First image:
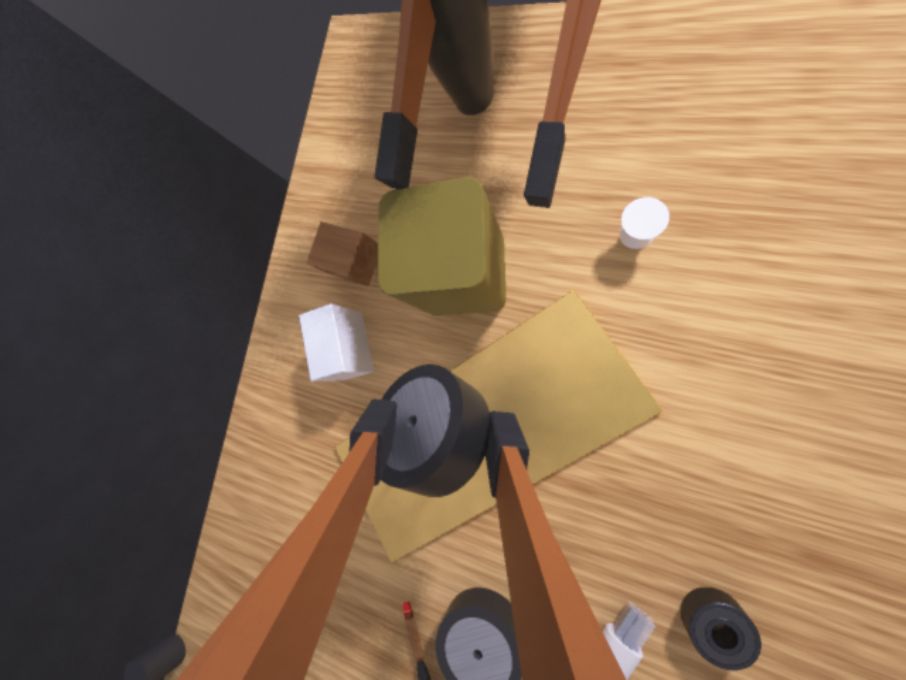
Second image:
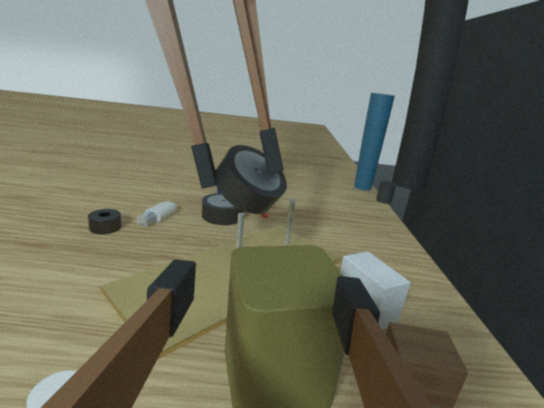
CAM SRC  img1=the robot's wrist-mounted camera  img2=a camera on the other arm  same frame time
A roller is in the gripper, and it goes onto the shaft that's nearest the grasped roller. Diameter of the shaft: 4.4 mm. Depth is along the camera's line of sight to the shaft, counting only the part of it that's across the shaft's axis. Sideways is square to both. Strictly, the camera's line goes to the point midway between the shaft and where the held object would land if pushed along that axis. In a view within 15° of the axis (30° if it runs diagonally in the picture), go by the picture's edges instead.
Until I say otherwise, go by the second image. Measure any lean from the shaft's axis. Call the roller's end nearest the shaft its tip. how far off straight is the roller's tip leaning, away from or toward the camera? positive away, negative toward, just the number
+21°
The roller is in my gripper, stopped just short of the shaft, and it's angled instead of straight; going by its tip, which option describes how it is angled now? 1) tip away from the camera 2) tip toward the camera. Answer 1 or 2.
1
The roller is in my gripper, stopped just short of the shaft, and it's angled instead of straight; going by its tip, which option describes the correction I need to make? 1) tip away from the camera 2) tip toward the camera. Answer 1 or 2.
2
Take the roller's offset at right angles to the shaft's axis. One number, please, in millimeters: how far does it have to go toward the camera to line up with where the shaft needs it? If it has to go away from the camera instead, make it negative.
+1.5 mm
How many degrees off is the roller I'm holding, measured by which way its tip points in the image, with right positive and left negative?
-26°
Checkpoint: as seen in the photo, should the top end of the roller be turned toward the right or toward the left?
left
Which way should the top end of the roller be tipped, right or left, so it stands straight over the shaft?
It should be tipped left.
